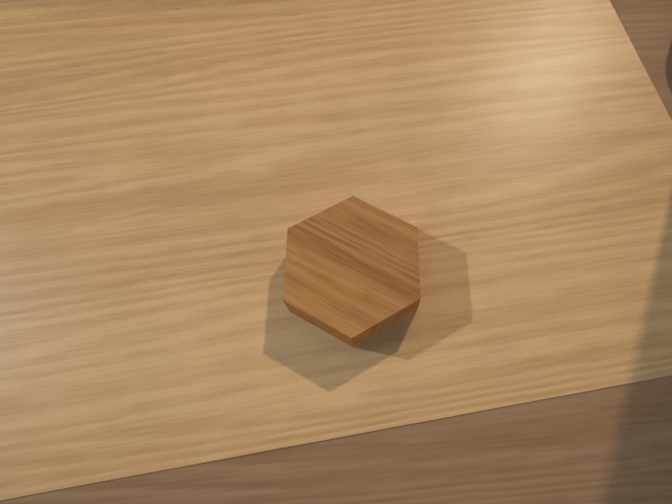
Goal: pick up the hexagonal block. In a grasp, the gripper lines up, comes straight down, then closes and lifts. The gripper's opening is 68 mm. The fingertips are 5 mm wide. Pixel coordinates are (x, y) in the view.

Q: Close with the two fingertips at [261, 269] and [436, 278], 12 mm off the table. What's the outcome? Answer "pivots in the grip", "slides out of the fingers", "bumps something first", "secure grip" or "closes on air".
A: secure grip
